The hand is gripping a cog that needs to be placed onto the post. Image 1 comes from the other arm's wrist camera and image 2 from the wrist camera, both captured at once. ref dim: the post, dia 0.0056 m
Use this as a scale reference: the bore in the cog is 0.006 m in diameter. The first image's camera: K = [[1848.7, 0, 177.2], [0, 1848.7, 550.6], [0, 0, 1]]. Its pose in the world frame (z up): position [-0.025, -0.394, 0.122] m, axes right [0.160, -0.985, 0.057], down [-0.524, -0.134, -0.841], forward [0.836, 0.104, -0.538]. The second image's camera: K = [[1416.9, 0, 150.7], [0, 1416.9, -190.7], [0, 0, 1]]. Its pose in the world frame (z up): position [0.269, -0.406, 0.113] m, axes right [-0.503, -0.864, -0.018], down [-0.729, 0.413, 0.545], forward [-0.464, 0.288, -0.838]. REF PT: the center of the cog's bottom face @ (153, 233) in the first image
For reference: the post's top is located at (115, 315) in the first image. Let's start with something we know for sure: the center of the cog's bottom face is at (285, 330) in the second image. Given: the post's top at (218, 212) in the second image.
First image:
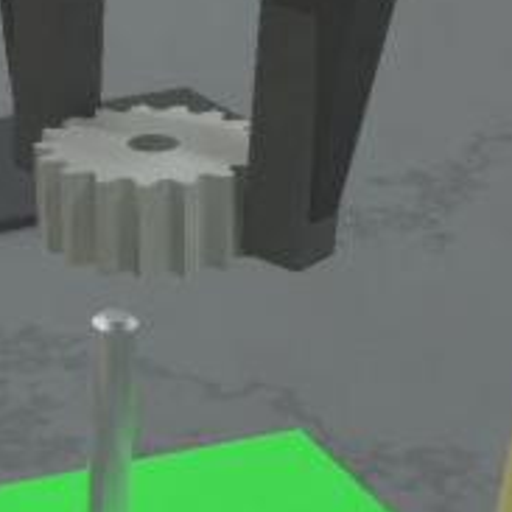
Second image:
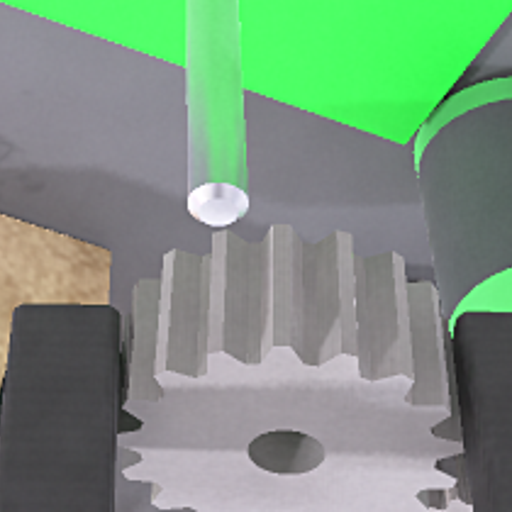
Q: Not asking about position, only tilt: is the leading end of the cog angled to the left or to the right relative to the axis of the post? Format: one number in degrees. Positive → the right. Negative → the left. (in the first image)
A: +3
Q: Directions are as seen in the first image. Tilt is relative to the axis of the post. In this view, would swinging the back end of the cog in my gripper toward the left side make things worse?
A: Yes
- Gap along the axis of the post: 12.5 mm
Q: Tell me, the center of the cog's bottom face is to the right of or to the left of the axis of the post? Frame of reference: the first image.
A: Right
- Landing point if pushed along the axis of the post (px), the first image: (148, 329)
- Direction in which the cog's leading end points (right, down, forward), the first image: [0.00, 0.85, 0.53]
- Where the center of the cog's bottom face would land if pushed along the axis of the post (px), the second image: (277, 214)
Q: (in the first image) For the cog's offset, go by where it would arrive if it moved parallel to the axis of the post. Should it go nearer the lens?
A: No
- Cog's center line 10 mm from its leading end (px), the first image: (153, 151)
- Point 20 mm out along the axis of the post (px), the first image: (122, 159)
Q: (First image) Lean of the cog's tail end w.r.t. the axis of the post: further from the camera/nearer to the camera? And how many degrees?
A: Further, 1°
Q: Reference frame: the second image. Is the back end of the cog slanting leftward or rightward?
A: It slants leftward.
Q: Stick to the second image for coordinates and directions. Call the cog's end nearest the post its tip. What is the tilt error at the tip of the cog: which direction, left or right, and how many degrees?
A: Right, 3°
